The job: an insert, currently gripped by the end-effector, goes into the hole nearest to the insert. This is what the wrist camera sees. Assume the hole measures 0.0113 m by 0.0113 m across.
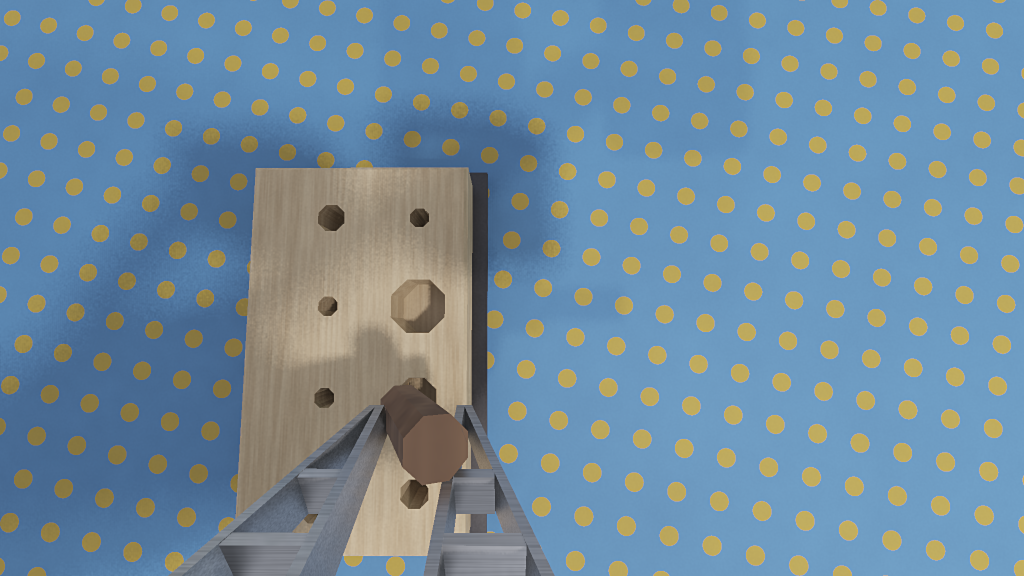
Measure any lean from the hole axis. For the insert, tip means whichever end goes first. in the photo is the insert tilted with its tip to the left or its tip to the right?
left
